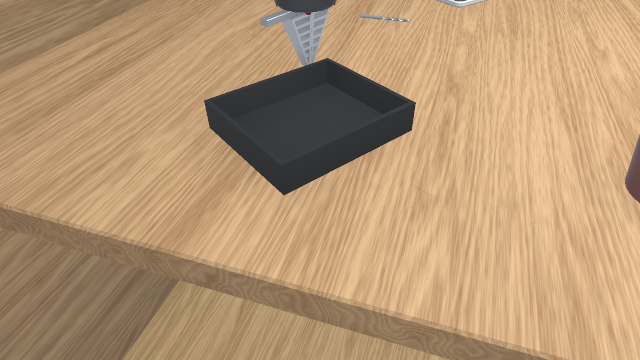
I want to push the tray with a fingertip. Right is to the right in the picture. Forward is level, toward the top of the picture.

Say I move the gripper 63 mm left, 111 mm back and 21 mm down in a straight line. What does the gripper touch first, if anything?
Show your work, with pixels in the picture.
Path of the gripper's tip: [307, 64] to [230, 146]
Height above the table: 18 mm to -3 mm
After 27 mm, a finger hits the tray at [289, 70].
Answer: The tray
